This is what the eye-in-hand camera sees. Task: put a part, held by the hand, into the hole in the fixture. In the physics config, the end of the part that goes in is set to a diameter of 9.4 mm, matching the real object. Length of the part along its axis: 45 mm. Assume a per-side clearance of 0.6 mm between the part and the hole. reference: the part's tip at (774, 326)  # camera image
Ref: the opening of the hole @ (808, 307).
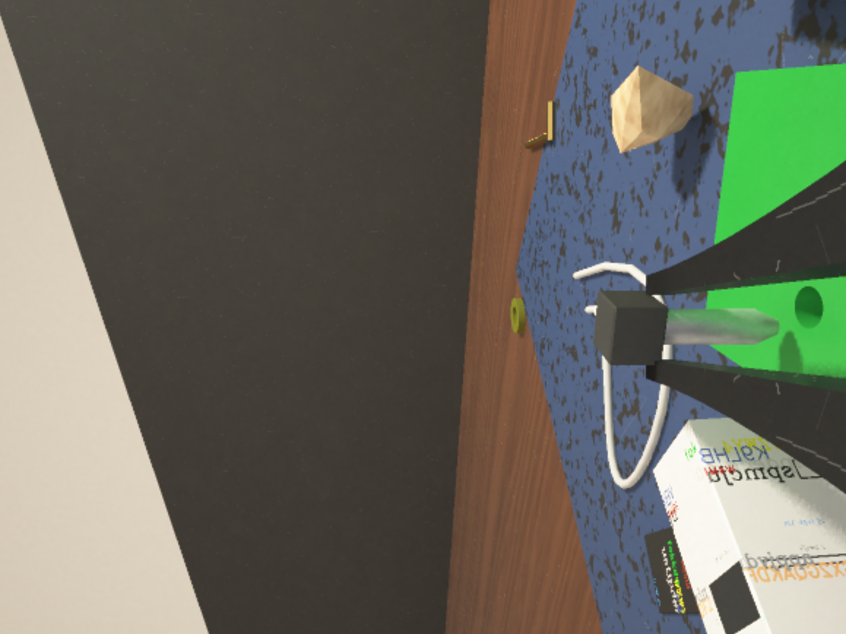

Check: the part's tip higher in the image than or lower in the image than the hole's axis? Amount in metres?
Lower, 0.0046 m
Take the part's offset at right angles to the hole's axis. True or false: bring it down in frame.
False
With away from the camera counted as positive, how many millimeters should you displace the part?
-7.8 mm
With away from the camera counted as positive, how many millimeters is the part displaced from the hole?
7.8 mm
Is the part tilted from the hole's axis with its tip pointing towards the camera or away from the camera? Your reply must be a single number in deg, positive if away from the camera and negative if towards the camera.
-4
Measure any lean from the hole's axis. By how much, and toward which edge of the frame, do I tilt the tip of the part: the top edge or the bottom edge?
3° toward the top edge
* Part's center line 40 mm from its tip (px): (621, 326)
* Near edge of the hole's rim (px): (823, 306)
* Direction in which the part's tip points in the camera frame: [1.00, 0.00, 0.00]
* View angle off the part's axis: 61 degrees
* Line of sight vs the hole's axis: 55 degrees
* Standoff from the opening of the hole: 0.0039 m
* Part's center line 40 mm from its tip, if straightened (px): (625, 334)
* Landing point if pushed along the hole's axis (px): (789, 326)
